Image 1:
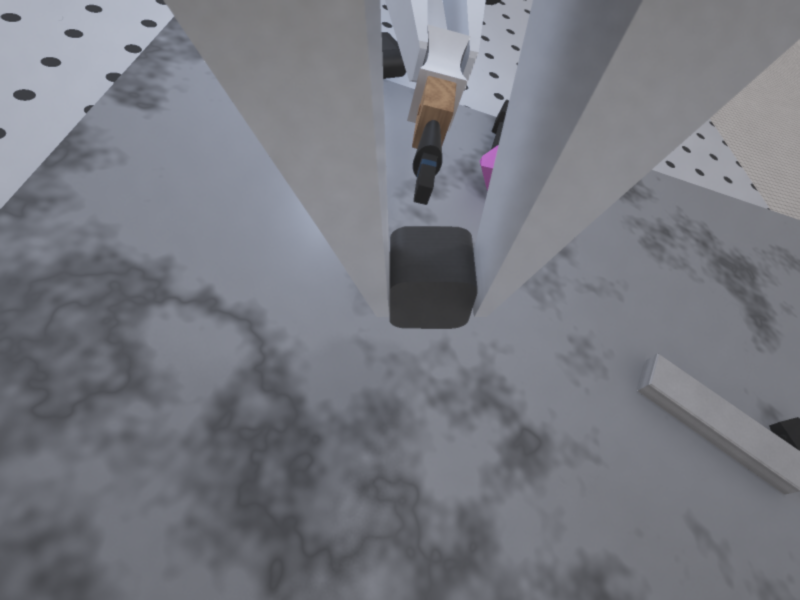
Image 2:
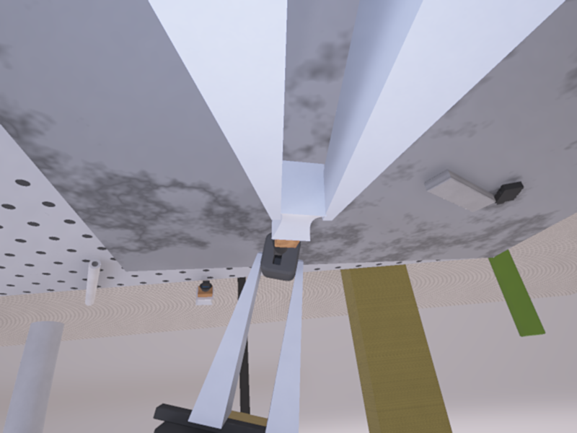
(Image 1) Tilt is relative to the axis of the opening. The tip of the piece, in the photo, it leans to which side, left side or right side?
left
